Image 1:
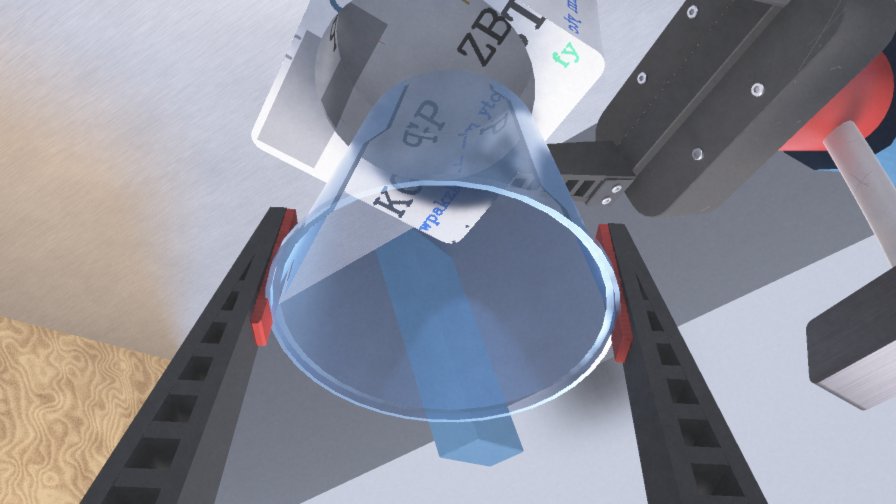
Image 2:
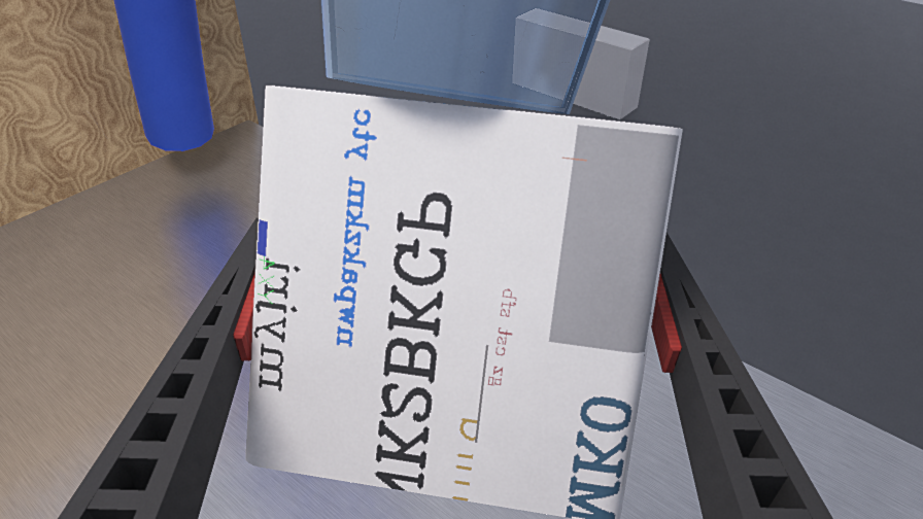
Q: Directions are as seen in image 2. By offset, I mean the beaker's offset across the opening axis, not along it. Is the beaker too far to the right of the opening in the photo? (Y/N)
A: N
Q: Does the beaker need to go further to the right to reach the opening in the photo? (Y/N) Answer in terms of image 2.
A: Y
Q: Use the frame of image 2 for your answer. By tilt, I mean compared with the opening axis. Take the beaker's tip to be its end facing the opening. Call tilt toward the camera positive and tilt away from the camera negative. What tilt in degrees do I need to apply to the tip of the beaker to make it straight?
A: +4°
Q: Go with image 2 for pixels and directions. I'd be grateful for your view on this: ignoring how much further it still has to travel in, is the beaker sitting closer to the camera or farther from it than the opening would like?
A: closer
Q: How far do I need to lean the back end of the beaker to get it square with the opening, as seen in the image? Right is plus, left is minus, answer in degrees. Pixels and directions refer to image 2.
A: -3°
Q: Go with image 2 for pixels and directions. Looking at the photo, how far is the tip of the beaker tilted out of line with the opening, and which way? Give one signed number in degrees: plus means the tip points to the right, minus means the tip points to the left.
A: -3°
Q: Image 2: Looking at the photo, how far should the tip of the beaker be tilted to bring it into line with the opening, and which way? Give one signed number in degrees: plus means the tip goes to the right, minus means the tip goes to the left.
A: 3°
